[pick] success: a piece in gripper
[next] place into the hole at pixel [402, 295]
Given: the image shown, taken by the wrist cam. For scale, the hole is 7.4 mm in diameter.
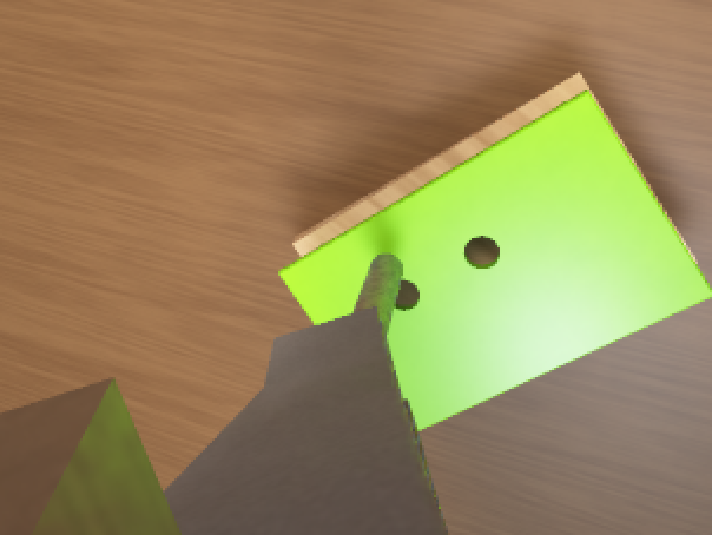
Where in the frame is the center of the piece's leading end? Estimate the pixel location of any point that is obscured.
(387, 267)

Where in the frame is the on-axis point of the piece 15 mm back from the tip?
(377, 298)

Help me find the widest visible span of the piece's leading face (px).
28 px

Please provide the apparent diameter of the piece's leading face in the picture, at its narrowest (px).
26 px

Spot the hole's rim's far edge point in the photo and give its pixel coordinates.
(398, 309)

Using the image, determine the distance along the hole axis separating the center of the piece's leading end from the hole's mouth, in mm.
6 mm

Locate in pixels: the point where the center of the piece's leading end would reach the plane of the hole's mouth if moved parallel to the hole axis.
(390, 257)

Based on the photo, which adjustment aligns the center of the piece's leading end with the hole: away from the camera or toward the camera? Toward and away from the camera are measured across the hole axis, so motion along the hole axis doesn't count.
Away

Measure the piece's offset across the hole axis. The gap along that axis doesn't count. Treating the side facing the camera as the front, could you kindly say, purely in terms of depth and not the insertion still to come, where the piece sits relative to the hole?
In front of it

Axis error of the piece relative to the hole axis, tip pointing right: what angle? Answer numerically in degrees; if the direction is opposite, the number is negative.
0.0
